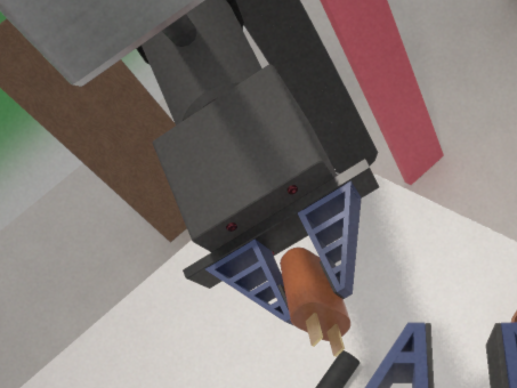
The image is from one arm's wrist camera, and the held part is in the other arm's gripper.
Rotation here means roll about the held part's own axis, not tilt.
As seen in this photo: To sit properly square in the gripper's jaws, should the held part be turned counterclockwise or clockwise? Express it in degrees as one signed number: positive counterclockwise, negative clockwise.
-19
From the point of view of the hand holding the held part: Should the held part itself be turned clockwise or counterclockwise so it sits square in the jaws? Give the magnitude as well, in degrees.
19° counterclockwise
